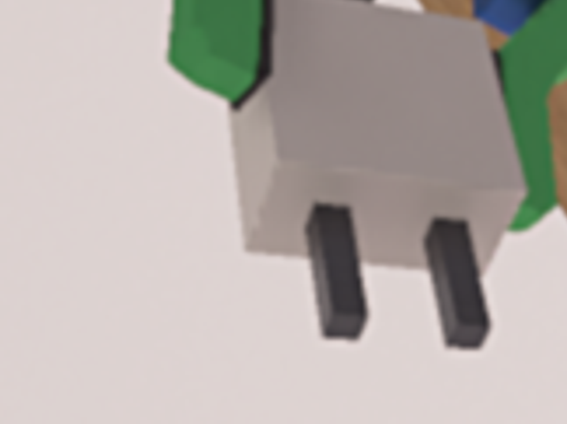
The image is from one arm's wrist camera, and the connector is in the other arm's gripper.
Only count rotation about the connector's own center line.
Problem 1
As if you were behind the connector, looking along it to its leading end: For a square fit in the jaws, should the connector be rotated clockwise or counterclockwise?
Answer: Counterclockwise

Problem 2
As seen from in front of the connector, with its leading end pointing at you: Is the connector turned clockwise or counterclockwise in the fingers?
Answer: Counterclockwise

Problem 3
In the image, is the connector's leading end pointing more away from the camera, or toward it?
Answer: Toward

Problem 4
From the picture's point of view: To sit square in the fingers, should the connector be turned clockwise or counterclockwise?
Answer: Clockwise
